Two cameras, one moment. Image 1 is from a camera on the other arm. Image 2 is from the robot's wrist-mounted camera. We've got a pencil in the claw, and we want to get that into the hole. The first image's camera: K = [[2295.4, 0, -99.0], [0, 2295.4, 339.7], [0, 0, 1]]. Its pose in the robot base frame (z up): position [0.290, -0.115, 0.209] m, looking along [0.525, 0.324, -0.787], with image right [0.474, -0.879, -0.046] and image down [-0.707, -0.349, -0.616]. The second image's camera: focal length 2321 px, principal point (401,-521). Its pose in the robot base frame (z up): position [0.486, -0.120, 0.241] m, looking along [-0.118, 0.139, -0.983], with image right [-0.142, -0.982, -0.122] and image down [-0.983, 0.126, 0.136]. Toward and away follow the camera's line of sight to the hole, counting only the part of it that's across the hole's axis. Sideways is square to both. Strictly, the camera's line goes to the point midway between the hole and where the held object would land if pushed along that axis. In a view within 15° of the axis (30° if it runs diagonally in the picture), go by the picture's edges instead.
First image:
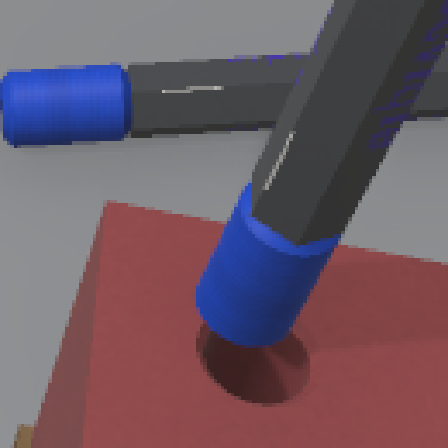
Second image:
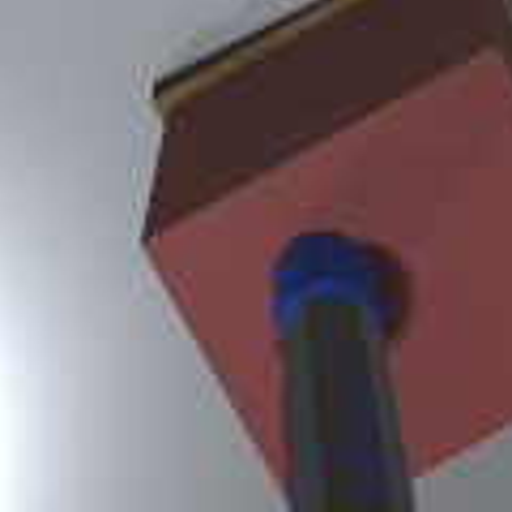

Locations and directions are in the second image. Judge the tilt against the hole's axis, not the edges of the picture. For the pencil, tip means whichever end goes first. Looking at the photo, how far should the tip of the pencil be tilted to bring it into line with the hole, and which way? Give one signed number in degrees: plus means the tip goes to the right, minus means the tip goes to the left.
3°

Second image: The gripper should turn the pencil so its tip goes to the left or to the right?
So the tip goes to the right.

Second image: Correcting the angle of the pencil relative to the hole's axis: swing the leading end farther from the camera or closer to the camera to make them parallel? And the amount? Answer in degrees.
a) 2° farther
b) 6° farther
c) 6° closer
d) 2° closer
d

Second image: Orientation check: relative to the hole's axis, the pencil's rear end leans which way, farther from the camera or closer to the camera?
Closer

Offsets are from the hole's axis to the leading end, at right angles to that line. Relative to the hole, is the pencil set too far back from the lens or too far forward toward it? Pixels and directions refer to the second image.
Too far forward toward the lens, 2 mm.

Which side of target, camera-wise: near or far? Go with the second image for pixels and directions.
Near.

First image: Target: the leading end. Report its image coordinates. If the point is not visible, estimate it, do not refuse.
(241,312)

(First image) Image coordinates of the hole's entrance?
(259,353)

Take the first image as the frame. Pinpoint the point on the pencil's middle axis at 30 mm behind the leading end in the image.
(371,57)

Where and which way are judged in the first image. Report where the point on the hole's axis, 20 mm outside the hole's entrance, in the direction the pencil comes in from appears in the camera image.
(330,191)

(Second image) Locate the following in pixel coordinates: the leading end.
(321,275)

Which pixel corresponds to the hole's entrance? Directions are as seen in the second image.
(360,300)

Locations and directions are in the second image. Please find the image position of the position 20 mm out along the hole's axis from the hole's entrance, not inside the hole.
(365,410)

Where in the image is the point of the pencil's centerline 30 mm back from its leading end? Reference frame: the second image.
(341,431)

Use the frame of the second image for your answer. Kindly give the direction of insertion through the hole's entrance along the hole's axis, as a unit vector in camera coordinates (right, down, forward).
[-0.03, -0.05, 1.00]

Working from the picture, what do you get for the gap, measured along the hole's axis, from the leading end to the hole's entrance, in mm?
0 mm

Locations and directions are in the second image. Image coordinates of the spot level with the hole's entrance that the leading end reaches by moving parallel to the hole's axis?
(321,273)

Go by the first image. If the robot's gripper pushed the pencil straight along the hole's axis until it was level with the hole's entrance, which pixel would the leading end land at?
(240,315)

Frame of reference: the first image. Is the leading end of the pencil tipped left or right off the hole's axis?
Left

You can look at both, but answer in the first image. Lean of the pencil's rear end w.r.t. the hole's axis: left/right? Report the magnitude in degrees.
Right, 3°

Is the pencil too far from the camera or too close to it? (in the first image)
Too far from the camera, by 3 mm.

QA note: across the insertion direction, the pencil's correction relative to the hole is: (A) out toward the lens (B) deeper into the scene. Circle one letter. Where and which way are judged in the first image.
A
